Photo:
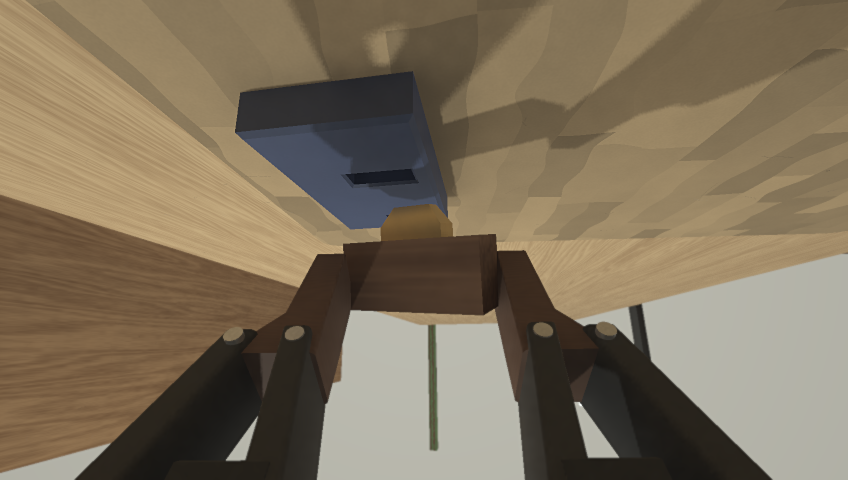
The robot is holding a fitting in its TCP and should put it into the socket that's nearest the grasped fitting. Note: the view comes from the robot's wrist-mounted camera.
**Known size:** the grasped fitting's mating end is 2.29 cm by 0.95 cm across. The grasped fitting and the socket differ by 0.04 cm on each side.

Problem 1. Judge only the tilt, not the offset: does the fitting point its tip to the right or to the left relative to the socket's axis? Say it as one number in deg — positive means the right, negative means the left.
-4
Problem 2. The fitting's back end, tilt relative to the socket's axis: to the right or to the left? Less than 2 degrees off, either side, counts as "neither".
Right
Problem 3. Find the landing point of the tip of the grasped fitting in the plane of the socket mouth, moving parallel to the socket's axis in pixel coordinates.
(414, 173)
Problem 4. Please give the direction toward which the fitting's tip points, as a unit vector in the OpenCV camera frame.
[-0.06, -1.00, 0.00]
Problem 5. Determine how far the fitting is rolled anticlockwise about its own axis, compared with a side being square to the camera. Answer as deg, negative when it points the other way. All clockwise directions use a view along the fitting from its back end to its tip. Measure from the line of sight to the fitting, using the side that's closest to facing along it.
29
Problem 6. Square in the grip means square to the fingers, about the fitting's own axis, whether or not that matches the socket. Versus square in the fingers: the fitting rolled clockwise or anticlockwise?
Anticlockwise
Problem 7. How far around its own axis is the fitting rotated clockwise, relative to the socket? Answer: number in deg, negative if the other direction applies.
-20
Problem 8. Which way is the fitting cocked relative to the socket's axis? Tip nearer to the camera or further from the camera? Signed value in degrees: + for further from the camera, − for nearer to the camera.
-15
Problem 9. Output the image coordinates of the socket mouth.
(380, 179)
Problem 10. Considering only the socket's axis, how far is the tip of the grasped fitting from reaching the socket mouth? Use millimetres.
12.3 mm
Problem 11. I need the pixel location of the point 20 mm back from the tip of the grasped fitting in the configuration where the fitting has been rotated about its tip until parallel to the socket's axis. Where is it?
(415, 263)
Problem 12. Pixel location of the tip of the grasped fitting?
(414, 206)
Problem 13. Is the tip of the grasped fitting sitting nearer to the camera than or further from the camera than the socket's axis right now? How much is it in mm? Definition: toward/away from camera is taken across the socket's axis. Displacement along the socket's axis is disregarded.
5.4 mm nearer
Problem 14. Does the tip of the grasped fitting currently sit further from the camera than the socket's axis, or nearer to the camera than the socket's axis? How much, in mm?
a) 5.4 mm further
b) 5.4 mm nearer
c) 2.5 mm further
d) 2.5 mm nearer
b
